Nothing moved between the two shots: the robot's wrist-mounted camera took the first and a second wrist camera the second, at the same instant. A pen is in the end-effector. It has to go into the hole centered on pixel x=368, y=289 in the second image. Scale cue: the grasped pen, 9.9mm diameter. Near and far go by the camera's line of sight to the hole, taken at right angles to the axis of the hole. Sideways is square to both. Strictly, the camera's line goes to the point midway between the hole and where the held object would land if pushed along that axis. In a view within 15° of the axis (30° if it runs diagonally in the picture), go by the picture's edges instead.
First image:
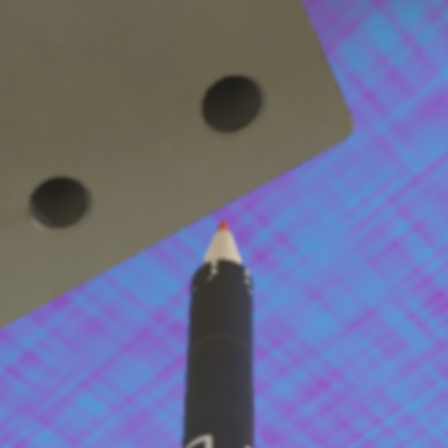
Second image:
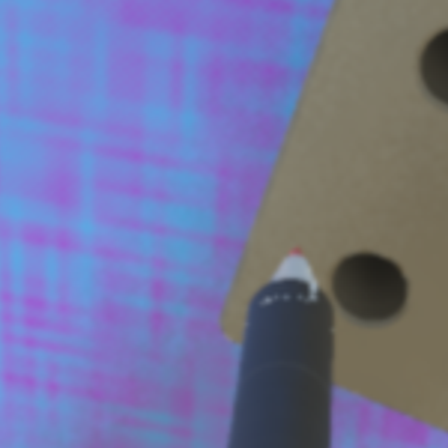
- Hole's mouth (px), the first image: [232, 106]
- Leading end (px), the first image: [223, 222]
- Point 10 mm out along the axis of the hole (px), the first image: [244, 139]
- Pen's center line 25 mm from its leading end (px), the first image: [221, 305]
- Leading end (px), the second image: [296, 250]
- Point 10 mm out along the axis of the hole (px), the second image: [352, 327]
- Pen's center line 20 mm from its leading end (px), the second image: [290, 320]
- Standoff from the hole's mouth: 13 mm
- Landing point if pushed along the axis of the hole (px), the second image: [322, 203]
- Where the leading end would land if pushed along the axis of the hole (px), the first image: [207, 178]

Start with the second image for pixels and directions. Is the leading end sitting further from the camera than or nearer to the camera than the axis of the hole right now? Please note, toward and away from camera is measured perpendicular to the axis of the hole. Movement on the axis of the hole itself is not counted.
Nearer

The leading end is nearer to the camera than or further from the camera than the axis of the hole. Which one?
Nearer

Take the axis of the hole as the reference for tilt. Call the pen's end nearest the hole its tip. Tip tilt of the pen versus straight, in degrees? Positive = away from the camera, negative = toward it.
+9.4°

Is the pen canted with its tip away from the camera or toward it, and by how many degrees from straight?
Tip away from the camera, 9.4°

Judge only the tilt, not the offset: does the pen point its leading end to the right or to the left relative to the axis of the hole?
Left
